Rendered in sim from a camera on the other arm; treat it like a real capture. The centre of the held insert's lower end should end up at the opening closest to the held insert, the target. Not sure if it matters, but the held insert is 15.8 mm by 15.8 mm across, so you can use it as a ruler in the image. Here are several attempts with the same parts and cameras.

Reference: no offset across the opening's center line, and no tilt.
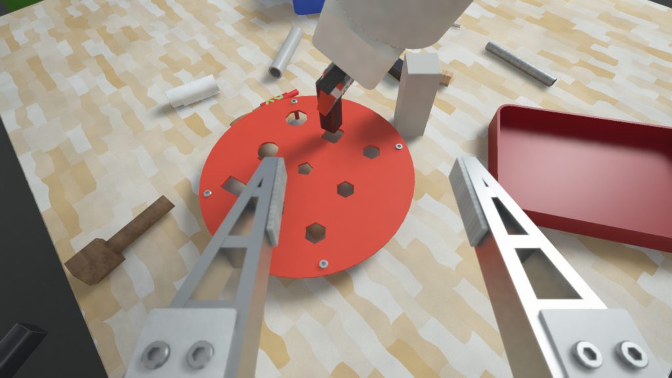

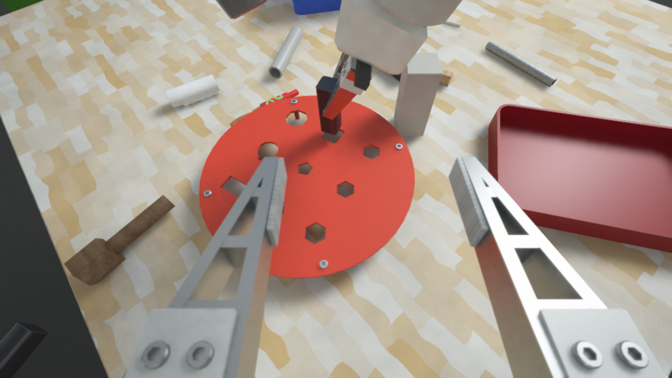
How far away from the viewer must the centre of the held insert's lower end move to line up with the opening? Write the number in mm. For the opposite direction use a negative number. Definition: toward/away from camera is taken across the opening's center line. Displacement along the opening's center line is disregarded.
0
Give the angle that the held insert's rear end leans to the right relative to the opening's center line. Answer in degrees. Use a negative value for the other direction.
0
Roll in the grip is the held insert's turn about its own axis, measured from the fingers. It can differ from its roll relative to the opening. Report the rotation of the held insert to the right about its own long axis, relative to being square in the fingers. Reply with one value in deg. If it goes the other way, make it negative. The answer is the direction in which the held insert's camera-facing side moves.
-16
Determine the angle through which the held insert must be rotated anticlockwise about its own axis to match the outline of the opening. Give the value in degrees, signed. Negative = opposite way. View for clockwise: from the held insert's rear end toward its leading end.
-9
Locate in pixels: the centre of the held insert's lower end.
(331, 127)
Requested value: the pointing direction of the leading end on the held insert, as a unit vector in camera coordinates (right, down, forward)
[0.04, 0.51, 0.86]

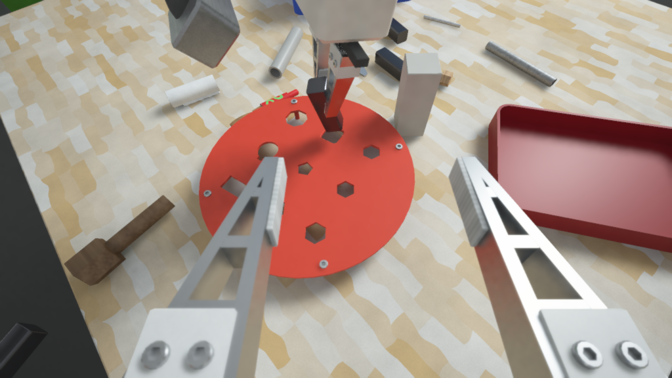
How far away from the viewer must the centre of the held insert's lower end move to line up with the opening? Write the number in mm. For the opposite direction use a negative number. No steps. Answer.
+2
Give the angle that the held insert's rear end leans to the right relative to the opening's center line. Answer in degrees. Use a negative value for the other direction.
-14
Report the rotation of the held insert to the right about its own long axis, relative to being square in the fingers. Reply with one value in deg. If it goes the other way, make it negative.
-26
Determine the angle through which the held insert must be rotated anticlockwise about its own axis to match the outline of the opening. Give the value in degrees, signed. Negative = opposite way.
-26
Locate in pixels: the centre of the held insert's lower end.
(334, 124)
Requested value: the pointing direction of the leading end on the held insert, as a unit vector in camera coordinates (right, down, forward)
[0.27, 0.43, 0.86]
